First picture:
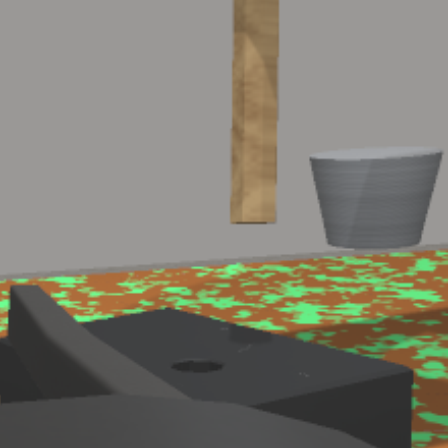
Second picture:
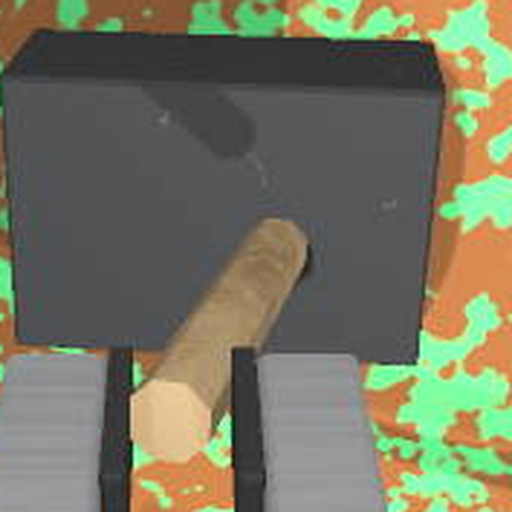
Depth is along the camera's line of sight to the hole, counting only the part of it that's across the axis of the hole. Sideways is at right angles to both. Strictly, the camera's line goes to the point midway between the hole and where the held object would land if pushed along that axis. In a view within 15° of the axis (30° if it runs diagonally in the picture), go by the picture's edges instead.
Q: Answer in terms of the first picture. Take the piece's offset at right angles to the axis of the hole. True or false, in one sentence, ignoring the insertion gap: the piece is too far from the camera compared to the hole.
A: True, it is too far from the camera.

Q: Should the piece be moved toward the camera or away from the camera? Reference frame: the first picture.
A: toward the camera

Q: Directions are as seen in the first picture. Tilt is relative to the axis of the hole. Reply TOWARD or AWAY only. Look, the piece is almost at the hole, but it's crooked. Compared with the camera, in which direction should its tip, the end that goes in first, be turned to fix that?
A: AWAY

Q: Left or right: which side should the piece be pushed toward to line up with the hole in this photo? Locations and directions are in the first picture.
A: left
